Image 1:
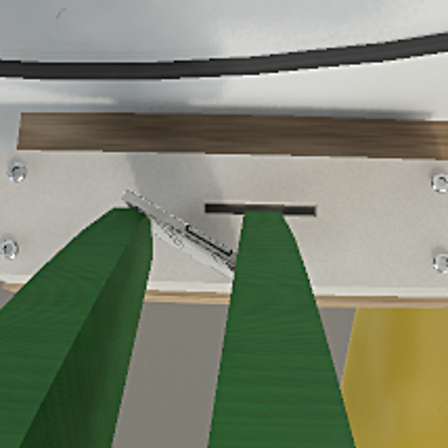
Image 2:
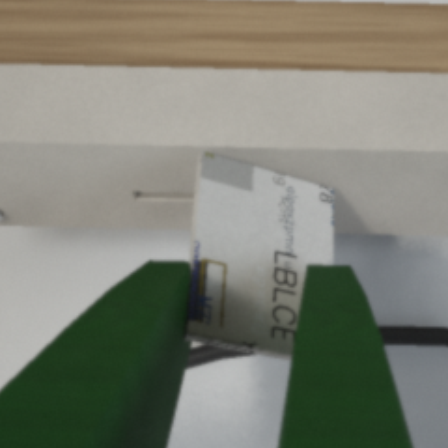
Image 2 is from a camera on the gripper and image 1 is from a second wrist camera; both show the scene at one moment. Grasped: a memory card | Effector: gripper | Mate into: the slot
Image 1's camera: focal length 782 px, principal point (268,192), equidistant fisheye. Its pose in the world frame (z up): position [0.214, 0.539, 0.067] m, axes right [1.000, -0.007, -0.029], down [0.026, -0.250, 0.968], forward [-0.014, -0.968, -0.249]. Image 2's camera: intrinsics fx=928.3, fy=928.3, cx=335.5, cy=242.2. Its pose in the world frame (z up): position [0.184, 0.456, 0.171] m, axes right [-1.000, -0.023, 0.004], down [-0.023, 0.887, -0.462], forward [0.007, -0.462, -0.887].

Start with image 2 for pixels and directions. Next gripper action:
Turn the memory card 29° counterclockwise, as seen from its back end. Move the memory card 10 mm left and 13 mm away from the camera. Then push it straight in.

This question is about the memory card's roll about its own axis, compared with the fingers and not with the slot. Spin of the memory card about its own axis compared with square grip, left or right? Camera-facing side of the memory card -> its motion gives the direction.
Right

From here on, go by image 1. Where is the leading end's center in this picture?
(201,256)

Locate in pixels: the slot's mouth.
(259,208)

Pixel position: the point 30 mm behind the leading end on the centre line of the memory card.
(182,229)

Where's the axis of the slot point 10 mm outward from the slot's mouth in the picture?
(258,197)

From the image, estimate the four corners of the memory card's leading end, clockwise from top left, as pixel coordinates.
(157,224), (251,280), (246,289), (152,232)

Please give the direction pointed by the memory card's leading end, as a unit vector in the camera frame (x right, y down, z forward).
[0.03, 0.24, 0.97]

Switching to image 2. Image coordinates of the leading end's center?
(267,172)

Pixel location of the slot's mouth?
(203,197)

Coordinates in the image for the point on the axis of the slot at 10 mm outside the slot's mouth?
(198,247)

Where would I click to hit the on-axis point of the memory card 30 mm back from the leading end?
(259,340)

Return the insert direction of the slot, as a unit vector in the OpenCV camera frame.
[0.02, -0.89, 0.46]

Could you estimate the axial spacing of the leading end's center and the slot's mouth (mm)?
1 mm

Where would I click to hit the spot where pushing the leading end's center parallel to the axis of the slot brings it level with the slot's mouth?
(267,165)

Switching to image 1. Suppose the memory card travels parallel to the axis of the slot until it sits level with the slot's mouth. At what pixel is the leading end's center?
(201,257)
